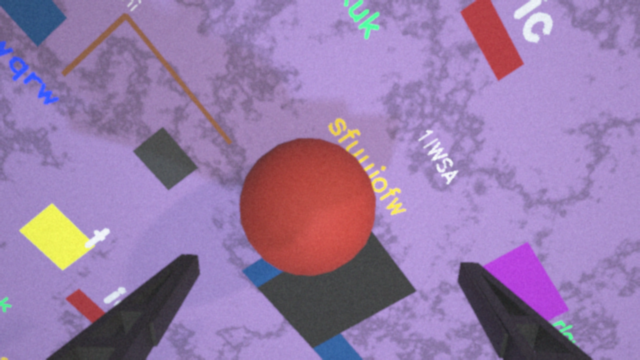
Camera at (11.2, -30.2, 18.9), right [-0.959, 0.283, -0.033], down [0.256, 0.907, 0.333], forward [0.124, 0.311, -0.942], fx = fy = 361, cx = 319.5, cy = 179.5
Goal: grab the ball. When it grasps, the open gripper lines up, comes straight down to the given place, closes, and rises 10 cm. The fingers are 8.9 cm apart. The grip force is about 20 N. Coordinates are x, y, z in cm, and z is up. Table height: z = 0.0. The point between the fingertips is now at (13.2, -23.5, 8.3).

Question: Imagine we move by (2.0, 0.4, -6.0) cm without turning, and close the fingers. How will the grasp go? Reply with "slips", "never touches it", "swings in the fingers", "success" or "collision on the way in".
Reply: success

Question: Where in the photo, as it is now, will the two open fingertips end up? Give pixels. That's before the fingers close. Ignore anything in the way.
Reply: (207, 214) and (381, 218)

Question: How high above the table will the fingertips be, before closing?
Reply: 2.3 cm

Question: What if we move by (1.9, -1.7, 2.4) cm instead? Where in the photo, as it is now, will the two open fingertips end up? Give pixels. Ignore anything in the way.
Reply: (84, 276) and (407, 285)

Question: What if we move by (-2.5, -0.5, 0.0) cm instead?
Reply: (261, 234) and (531, 241)

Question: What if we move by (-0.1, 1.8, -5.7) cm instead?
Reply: (254, 231) and (429, 236)

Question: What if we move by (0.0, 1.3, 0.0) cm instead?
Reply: (213, 294) and (464, 302)

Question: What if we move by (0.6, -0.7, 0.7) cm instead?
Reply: (167, 260) and (443, 268)

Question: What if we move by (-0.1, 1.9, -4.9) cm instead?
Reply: (251, 241) and (433, 246)

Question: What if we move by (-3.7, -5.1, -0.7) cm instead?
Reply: (254, 87) and (549, 91)

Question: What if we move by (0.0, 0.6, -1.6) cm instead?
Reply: (219, 254) and (447, 260)
